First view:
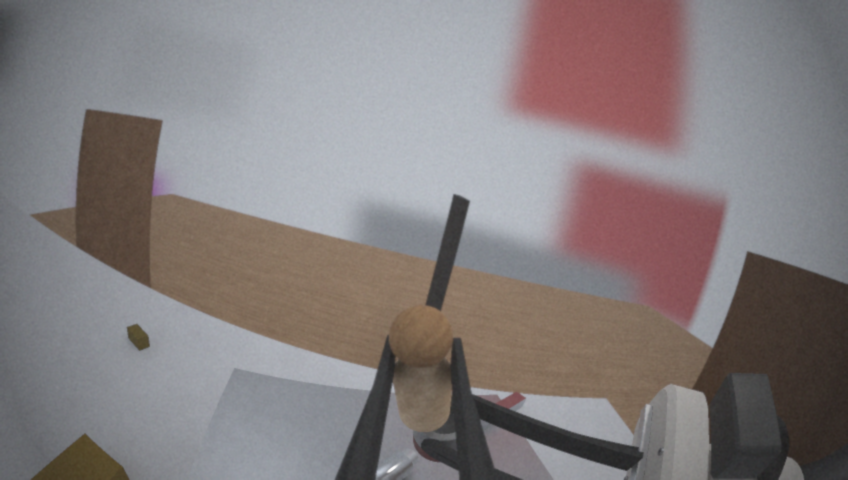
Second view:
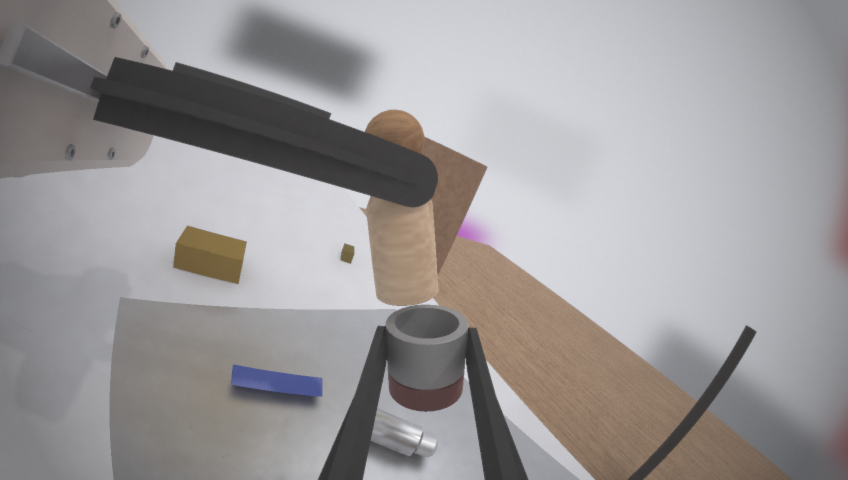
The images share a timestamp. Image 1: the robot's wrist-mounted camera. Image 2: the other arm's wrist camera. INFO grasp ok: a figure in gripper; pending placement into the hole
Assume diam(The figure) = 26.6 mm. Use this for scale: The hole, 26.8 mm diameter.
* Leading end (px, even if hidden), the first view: (424, 409)
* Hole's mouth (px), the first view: (444, 413)
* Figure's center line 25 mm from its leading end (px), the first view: (423, 387)
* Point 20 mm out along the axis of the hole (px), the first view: (447, 394)
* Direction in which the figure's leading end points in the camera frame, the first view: [0.02, 0.84, 0.54]
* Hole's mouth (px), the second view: (427, 321)
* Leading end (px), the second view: (407, 293)
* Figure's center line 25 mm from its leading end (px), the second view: (401, 236)
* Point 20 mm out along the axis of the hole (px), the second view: (427, 277)
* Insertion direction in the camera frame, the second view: [-0.01, 0.98, 0.22]
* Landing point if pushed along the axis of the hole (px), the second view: (407, 312)
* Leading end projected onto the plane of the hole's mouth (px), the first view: (423, 418)
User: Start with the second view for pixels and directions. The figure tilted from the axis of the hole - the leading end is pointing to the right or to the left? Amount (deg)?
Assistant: Right, 5°
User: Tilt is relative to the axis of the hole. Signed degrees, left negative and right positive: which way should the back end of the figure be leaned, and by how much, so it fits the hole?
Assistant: +5°
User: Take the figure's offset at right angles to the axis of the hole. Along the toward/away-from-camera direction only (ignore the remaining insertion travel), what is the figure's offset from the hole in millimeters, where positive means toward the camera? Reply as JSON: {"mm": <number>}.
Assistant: {"mm": -8.2}
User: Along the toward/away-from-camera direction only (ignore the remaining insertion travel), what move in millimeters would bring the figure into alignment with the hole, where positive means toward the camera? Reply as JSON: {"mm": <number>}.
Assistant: {"mm": 8.2}
